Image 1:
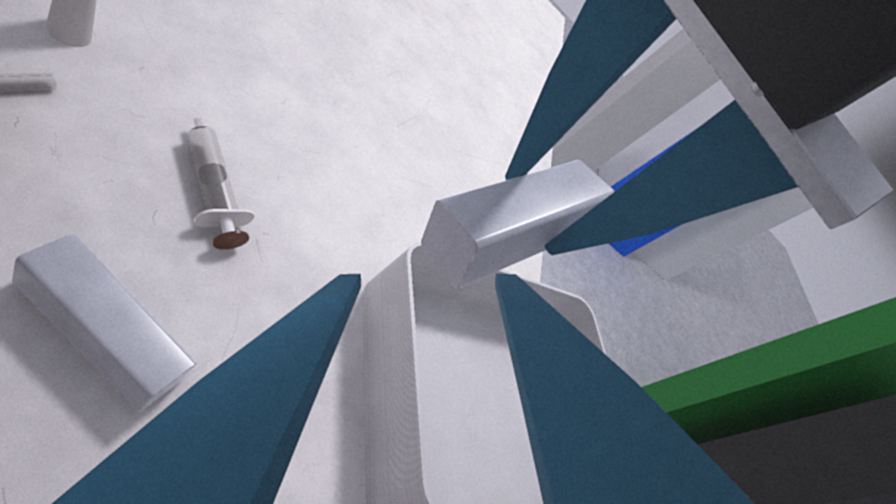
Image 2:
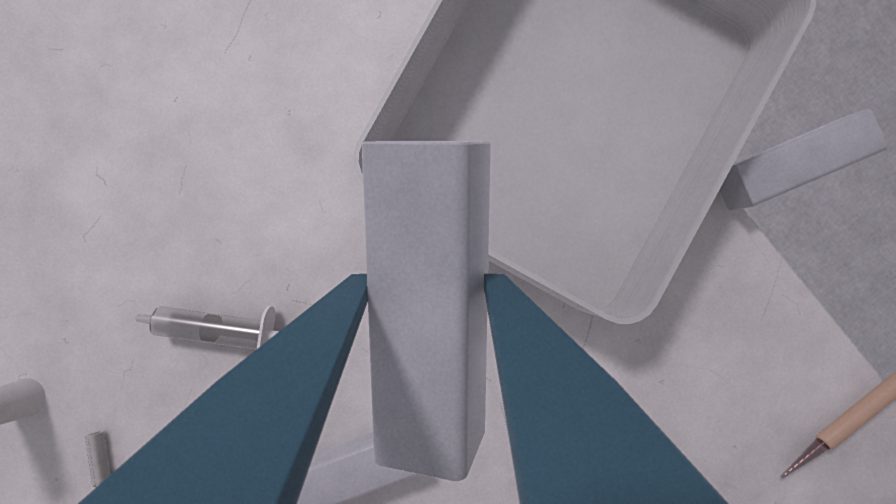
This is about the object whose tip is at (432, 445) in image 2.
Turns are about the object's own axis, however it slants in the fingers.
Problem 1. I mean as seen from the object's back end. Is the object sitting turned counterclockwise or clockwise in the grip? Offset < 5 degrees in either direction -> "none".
clockwise
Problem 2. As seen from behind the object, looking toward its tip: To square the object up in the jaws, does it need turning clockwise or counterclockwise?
counterclockwise
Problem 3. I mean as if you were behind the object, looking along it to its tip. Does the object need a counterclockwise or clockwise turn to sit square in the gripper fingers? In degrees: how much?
counterclockwise, 17 degrees
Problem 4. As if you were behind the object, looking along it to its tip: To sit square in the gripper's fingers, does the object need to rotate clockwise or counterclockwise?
counterclockwise
